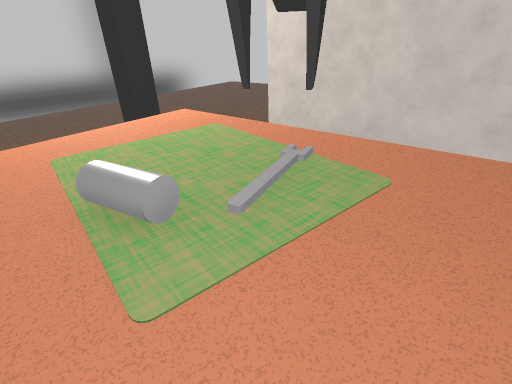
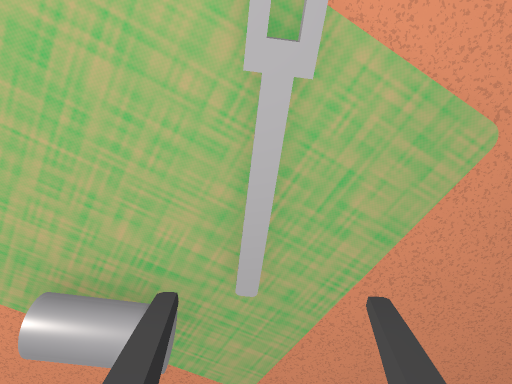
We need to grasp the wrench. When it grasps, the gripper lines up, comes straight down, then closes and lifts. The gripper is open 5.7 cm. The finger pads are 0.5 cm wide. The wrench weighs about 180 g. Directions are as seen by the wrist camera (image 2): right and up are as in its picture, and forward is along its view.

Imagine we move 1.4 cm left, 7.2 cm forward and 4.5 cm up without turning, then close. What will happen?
It's held firmly, and lifts cleanly.
